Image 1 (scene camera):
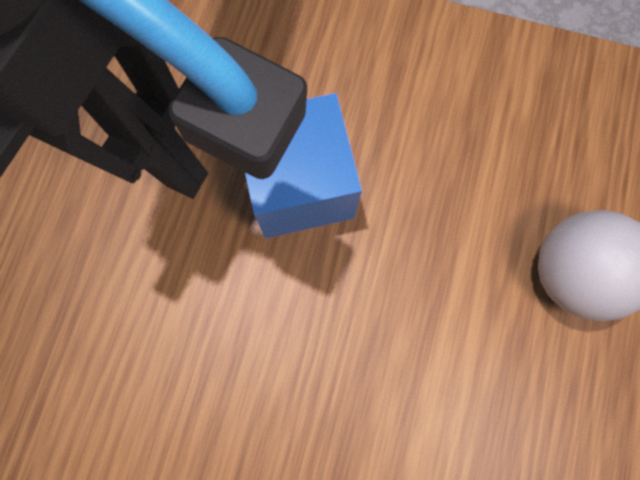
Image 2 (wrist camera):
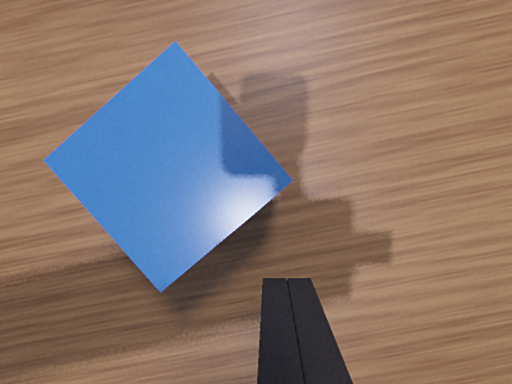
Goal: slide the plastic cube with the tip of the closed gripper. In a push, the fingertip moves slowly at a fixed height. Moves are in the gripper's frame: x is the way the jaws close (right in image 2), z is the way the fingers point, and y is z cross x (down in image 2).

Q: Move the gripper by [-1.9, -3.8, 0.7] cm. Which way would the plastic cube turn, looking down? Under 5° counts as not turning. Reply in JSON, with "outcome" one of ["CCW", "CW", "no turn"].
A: {"outcome": "CCW"}
